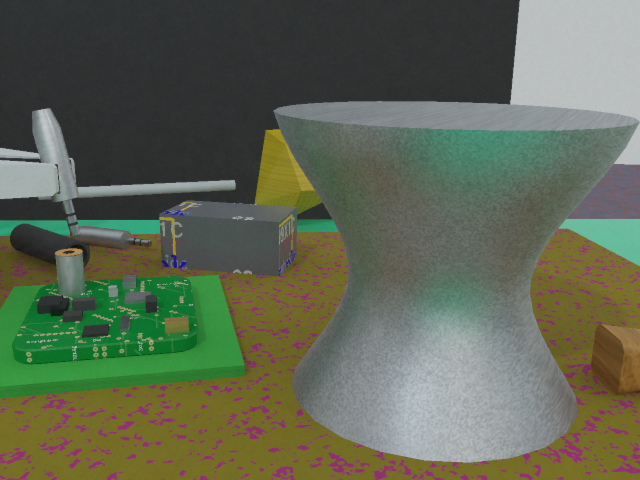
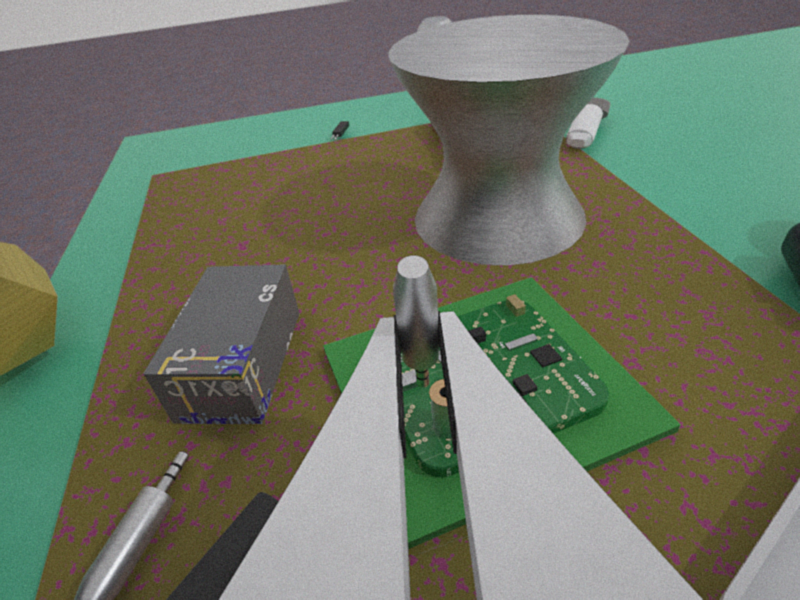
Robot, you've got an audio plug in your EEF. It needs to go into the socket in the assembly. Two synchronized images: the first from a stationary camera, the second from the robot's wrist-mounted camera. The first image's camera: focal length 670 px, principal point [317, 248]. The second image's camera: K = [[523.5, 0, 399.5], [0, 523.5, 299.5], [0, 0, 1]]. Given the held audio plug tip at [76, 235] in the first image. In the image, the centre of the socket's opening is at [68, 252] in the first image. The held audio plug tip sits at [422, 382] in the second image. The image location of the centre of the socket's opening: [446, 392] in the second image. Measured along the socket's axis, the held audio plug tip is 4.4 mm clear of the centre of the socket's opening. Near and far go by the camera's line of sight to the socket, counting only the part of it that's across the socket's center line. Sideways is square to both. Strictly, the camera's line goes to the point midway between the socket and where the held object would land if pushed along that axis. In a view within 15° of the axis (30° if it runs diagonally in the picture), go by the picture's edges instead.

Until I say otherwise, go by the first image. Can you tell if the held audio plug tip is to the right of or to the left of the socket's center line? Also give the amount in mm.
3.0 mm right

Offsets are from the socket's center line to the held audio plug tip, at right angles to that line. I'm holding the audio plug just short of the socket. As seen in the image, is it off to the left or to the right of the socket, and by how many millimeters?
To the right, 3.0 mm

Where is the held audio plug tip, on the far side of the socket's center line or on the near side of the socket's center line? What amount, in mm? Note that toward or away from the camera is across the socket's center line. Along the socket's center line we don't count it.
5.5 mm to the far side

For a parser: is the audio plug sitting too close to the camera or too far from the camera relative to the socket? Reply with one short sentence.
It is too far from the camera.

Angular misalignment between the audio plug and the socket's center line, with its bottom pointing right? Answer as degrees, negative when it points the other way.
+10

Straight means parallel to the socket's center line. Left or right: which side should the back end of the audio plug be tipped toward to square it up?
Right

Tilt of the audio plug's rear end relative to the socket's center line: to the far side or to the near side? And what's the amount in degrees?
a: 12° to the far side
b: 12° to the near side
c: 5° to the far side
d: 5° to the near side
c
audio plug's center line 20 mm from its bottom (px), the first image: [61, 182]
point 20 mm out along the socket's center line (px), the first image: [63, 197]
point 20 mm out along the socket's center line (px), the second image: [444, 339]
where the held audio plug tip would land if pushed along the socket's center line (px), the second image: [423, 393]
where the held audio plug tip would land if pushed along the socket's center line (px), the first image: [77, 247]

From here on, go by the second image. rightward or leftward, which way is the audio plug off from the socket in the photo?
leftward

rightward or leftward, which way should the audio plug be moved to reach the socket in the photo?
rightward
